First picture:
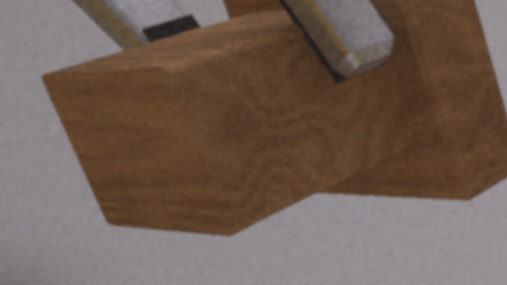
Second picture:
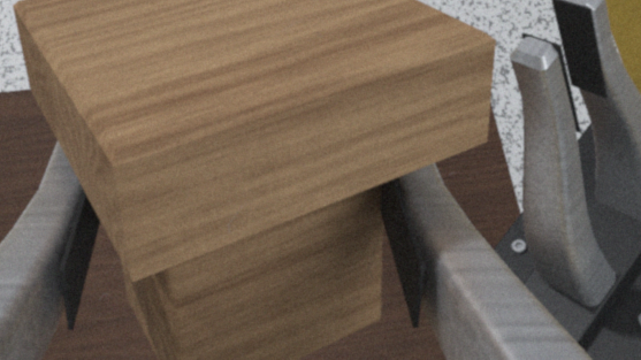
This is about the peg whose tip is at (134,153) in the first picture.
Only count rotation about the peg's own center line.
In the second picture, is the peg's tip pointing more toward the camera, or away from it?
Away

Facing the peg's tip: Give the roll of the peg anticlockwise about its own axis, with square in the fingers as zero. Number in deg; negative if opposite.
-26.7

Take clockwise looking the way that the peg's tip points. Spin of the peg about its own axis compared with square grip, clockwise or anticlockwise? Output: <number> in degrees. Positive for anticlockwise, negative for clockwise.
26.7

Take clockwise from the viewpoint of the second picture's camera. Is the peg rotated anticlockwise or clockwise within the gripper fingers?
Anticlockwise

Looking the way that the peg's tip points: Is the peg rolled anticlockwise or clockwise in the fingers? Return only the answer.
Anticlockwise
